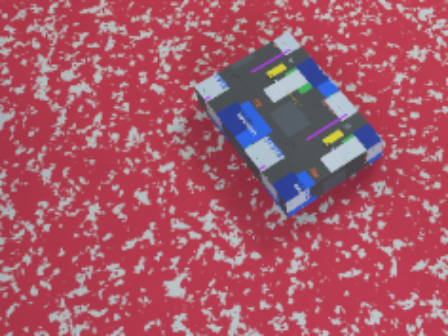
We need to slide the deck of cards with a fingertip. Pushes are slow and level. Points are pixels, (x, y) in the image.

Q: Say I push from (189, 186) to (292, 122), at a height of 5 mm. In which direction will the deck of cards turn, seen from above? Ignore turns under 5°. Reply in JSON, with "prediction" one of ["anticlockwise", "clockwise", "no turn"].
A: {"prediction": "no turn"}

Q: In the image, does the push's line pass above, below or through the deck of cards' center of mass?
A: Through it

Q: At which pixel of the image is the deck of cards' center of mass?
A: (288, 121)

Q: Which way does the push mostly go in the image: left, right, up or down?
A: right
